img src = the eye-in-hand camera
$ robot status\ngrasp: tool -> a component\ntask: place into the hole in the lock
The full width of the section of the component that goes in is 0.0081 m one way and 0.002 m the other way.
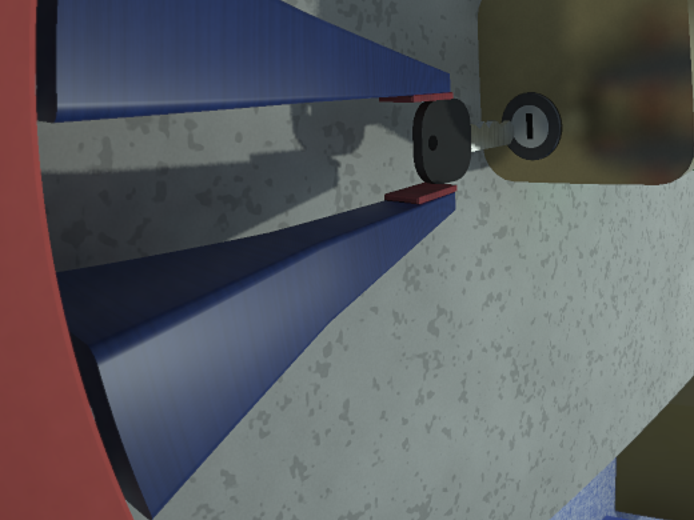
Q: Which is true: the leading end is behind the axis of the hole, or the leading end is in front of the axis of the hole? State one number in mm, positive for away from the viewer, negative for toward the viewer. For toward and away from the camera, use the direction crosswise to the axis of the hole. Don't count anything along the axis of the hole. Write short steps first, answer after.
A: Leading end at (511, 130), hole at (529, 126)
Gap along the axis ≈ 10.4 mm
Pushed straight in, it lands at (528, 127)
Its miss has a component of 1.6 px away from the viewer
Scale that way ≈ 2.63 px/mm
Offset = 1.6 / 2.63 = 0.6 mm
So: 0.6
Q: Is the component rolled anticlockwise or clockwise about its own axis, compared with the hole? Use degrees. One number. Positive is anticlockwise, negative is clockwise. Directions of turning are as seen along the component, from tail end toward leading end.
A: -2
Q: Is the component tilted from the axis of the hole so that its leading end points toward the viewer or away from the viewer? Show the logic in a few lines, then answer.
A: If it were straight, the component would be seen about 32° from end-on
It's seen about 30° from end-on
Its tail end leans 32 - 30 = 2° toward the viewer, so its leading end points away from the viewer
So: away
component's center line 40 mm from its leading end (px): (435, 141)
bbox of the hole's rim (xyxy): [525, 113, 533, 139]
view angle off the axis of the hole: 30 degrees
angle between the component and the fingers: 3 degrees
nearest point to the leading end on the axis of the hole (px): (513, 128)
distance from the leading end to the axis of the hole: 0.7 mm
